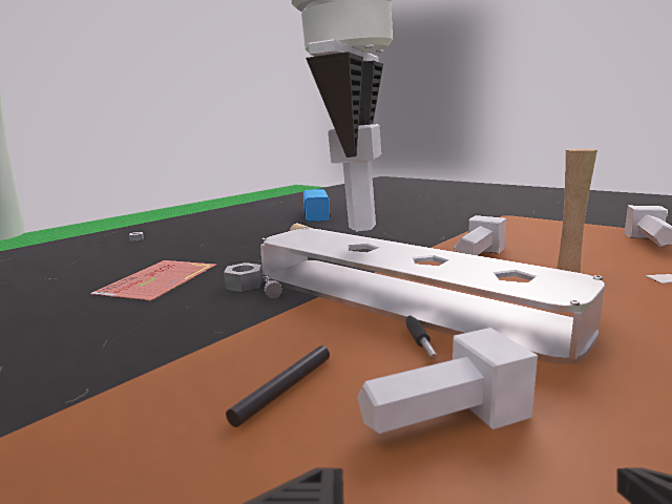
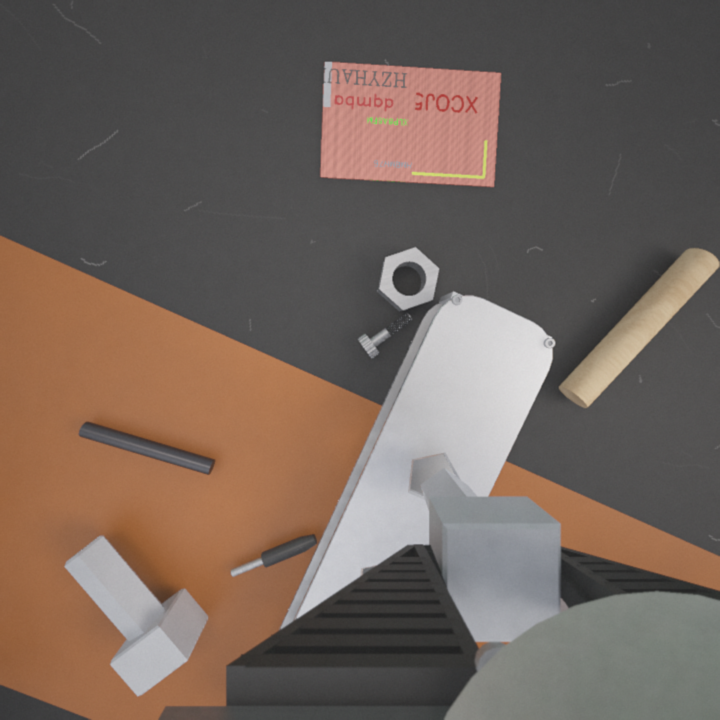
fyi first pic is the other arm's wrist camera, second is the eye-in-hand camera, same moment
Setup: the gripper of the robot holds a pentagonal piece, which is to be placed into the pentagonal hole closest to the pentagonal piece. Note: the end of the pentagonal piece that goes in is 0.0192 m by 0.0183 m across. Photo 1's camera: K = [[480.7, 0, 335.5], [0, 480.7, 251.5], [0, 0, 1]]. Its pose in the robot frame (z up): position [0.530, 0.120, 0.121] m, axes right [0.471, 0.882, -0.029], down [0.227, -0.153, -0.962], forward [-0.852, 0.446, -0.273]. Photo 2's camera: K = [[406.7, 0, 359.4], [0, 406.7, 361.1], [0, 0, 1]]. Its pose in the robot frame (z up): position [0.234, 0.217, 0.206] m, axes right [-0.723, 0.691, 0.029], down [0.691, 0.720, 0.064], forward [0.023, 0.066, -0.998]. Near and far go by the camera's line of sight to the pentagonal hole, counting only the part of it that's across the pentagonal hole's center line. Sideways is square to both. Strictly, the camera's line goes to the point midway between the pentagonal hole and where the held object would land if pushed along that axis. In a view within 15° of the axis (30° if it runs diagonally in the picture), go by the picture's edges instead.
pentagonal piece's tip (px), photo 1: (362, 228)
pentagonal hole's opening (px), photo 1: (361, 247)
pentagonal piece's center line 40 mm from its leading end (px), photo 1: (358, 170)
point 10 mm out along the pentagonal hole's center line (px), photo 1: (361, 233)
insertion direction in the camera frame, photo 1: [0.03, 0.96, 0.27]
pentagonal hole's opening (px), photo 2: (433, 478)
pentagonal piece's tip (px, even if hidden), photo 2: (443, 491)
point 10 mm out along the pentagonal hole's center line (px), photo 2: (438, 486)
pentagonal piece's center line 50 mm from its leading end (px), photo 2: (479, 548)
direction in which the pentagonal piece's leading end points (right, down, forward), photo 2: [0.00, 0.00, 1.00]
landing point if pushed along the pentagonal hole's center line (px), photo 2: (436, 479)
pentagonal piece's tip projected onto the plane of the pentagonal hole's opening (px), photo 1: (363, 247)

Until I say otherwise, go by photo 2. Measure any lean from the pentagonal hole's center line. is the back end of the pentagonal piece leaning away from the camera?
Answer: no

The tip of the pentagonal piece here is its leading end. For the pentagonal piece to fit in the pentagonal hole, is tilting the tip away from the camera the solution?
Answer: No

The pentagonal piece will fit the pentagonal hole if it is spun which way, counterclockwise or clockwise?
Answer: clockwise
